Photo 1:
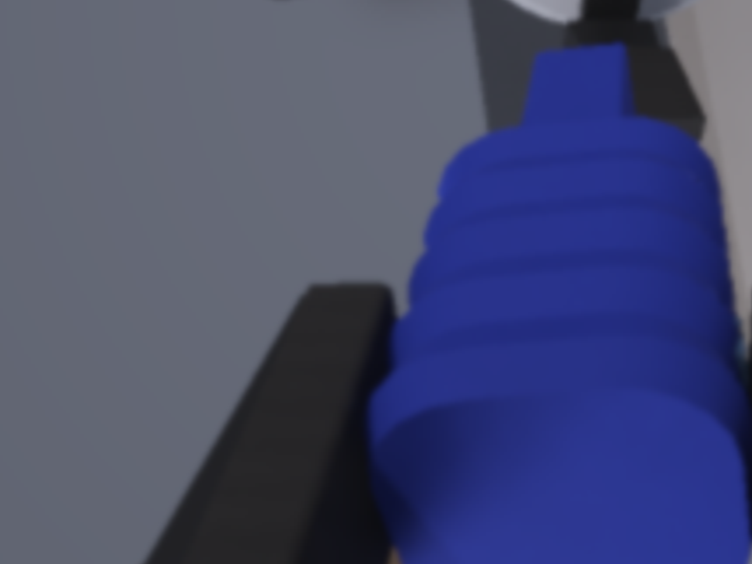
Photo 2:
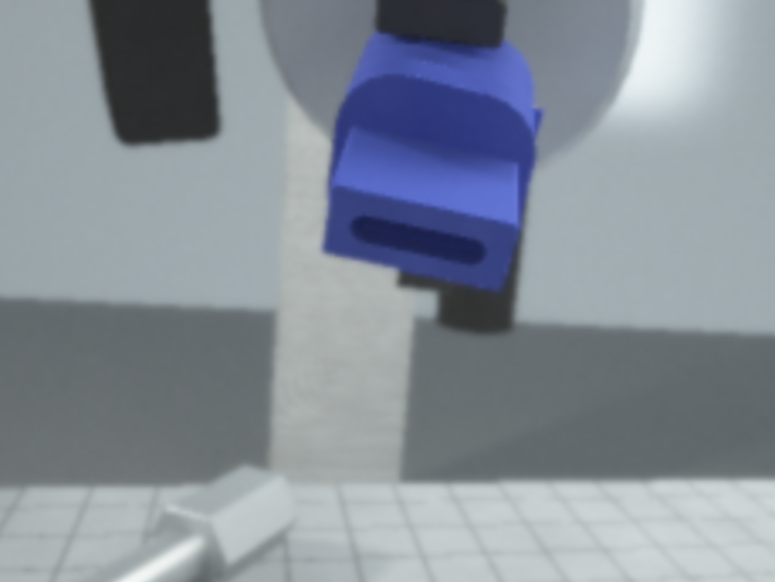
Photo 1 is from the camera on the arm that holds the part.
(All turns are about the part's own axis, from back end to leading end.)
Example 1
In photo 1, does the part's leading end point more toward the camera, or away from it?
away
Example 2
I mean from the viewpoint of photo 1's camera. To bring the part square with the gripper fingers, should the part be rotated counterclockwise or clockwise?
clockwise
